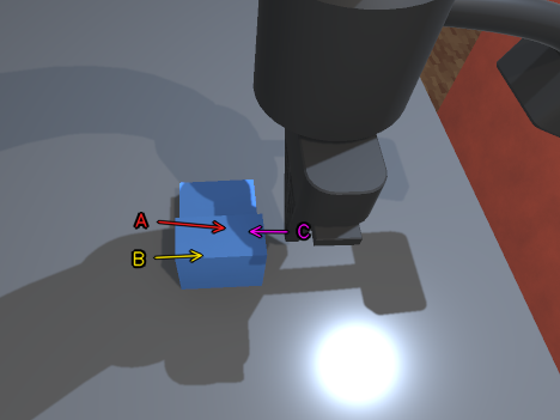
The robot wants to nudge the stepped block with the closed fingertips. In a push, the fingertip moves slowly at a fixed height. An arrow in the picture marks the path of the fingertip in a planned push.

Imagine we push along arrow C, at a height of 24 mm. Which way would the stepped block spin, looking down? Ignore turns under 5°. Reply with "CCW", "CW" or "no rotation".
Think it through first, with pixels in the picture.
The push goes from (287, 231) to (250, 231).
In the picture, it goes mostly left.
The center of mass is at (219, 237). Projected to the push's height, it's at (219, 232).
The push's line passes through the center of mass.
Pushing left, through the center of mass, slides it with almost no turn.
Answer: no rotation
